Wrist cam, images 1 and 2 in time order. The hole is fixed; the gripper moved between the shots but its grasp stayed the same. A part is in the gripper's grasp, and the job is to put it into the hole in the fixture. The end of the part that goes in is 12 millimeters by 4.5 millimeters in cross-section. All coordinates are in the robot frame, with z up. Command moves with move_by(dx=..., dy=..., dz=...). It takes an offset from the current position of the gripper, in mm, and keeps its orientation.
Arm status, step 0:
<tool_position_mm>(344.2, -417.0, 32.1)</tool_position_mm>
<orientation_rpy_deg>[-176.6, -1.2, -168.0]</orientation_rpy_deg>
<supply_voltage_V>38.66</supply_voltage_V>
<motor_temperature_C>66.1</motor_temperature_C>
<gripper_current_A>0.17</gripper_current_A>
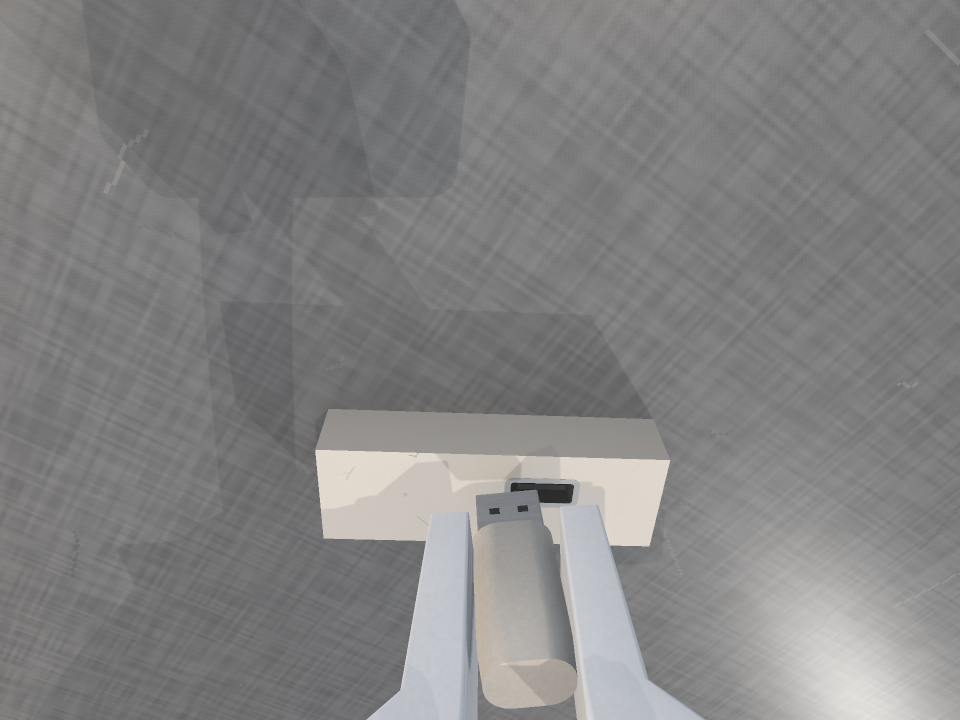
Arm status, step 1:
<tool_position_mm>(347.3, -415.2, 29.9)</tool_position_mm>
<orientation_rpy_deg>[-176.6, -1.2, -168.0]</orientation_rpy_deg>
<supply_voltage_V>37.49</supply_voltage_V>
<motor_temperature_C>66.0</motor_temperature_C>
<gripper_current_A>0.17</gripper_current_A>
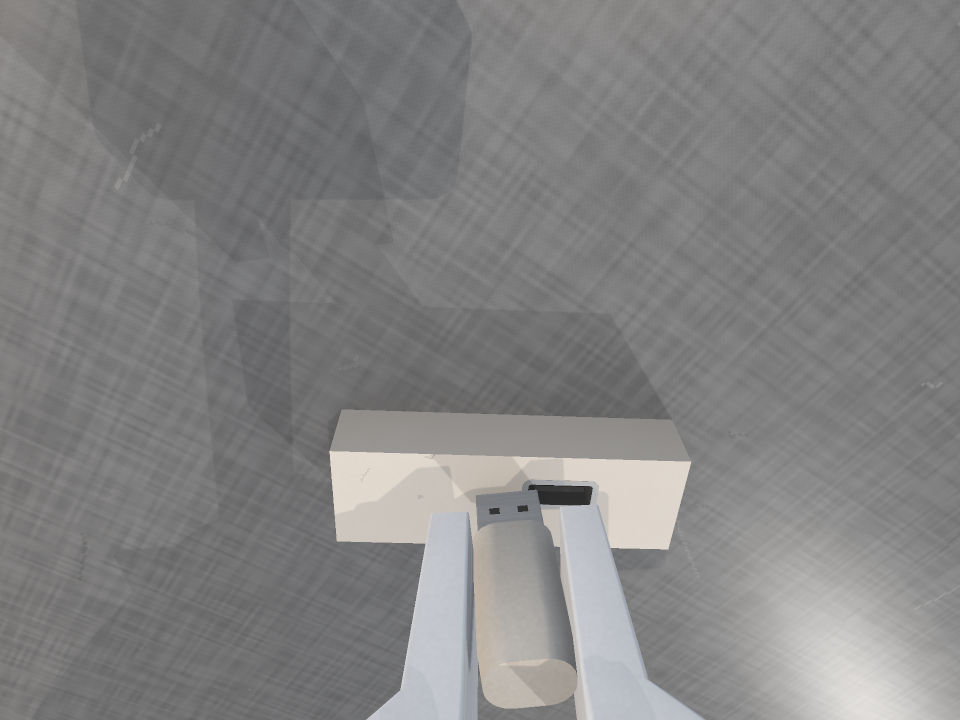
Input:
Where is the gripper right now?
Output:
(347.3, -415.2, 29.9)

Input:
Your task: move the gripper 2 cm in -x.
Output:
move_by(dx=-20.0, dy=0.0, dz=0.0)
